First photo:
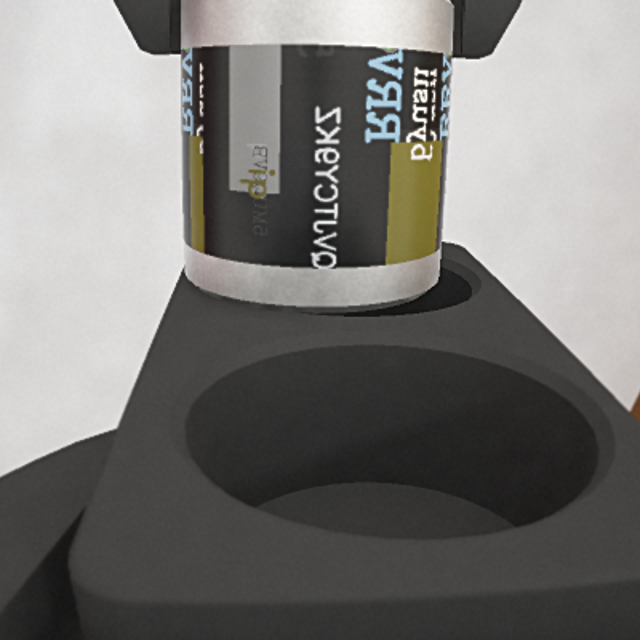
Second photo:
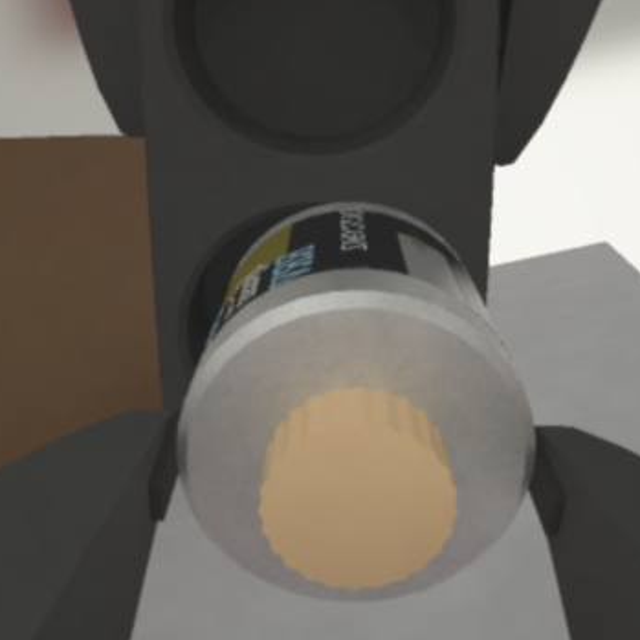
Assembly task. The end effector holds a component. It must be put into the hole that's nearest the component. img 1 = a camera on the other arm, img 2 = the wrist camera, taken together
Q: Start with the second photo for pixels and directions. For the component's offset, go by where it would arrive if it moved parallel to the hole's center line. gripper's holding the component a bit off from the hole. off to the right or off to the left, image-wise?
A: to the right
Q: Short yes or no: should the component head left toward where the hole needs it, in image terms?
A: Yes
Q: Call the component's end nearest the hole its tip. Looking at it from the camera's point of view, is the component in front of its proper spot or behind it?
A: front
